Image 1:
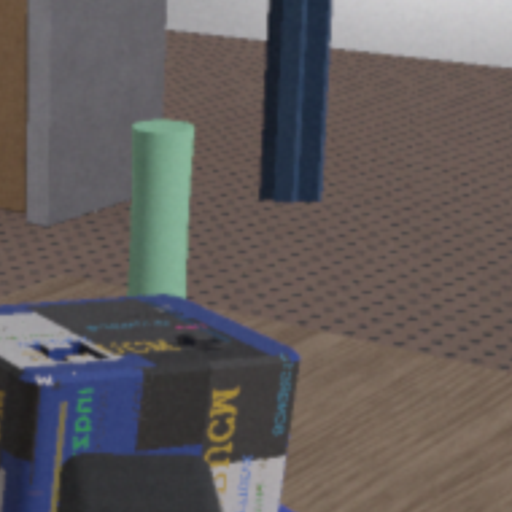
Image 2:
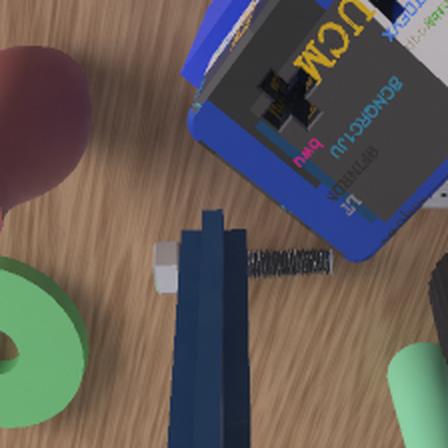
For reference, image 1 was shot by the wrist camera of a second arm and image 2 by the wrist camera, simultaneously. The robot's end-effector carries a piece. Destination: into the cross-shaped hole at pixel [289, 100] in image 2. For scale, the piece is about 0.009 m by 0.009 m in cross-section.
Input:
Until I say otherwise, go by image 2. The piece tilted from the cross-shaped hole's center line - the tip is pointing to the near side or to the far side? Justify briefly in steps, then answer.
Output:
If it were straight, the piece would be seen about 27° from end-on
It's seen about 31° from end-on
Its back end leans 31 - 27 = 4° to the far side, so its tip points to the near side
=> Near side
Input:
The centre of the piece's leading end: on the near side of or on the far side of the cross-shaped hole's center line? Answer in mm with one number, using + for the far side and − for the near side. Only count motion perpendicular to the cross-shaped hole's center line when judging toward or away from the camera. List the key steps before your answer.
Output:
Image 2: tip at [214, 238], cross-shaped hole at [289, 100]
Image 1: tip at [290, 200], cross-shaped hole at [192, 341]
Let g be the gap along the axis, d the offset away from image 2's camera, and s the offset to the right in image 2
s ≈ -5.6 mm
In image 2 it looks 19.7 mm out along the axis: 0.32 g + 0.94 d + 0.05 s = 19.7
In image 1 it looks 22.6 mm out along the axis: 0.96 g + 0.23 d + 0.13 s = 22.6
Solving: g = 20.9 mm, d = 14.1 mm
=> 14.1
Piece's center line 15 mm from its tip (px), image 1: [295, 99]
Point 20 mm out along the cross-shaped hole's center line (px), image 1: [208, 210]
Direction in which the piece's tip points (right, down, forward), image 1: [0.00, 0.97, 0.23]
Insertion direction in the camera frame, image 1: [-0.06, 0.93, 0.36]
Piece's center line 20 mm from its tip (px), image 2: [212, 324]
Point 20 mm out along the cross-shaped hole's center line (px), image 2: [279, 152]
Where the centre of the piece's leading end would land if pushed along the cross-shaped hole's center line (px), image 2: [231, 178]
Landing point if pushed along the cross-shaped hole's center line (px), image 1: [271, 333]
